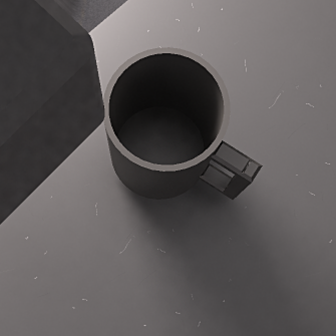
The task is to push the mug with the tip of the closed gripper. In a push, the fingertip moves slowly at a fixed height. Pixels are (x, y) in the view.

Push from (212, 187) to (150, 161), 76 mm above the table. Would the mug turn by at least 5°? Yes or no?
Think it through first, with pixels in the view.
In the view, it goes mostly left.
The center of mass is at (170, 140). Projected to the push's height, it's at (173, 126).
The push's line passes below the center of mass.
Pushing left, below the center of mass, turns it clockwise.
Answer: Yes
